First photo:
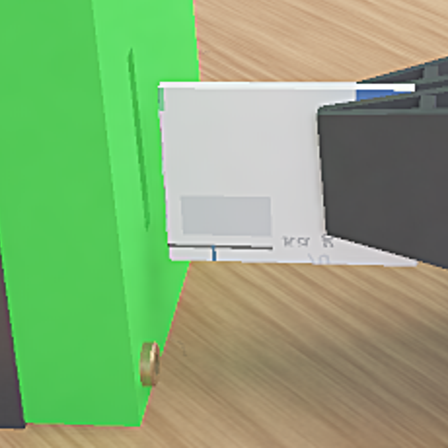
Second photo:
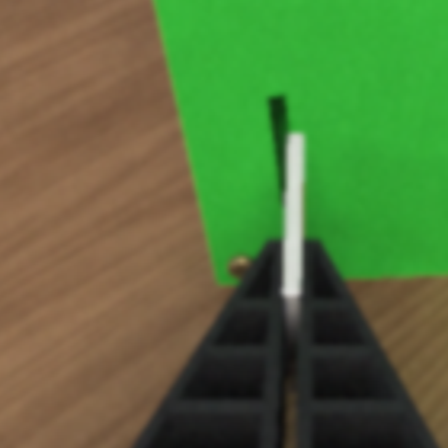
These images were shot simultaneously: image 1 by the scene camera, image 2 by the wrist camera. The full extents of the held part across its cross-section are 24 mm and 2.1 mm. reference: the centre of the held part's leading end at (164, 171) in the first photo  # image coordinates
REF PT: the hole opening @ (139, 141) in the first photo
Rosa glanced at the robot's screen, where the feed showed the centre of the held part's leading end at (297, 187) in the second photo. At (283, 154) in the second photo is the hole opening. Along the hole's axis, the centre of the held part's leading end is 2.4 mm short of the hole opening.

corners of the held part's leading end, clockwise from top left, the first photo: (159, 81), (171, 251), (168, 259), (156, 87)
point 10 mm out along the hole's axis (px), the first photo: (217, 141)
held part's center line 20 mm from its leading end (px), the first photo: (320, 174)
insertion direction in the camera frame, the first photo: [-0.98, 0.01, 0.19]
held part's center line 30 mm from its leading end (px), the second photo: (293, 335)
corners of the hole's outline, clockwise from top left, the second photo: (266, 95), (285, 94), (299, 207), (281, 208)
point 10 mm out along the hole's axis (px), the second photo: (281, 197)
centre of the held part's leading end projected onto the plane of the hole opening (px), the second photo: (297, 177)
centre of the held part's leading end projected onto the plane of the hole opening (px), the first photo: (145, 171)
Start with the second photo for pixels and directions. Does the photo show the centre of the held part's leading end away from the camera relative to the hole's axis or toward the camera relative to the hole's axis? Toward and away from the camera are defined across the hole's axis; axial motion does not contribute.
away
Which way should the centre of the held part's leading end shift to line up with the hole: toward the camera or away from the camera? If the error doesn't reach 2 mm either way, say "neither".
toward
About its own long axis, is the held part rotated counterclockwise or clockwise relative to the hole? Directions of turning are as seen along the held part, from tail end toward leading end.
clockwise
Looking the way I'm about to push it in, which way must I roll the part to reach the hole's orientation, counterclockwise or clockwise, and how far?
Counterclockwise, 4°.
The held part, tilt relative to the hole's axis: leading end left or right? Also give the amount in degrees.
0°
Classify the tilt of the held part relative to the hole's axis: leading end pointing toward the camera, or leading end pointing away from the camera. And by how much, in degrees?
toward, 1°
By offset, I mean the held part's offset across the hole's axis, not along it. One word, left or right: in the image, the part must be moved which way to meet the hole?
left
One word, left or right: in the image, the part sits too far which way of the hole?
right
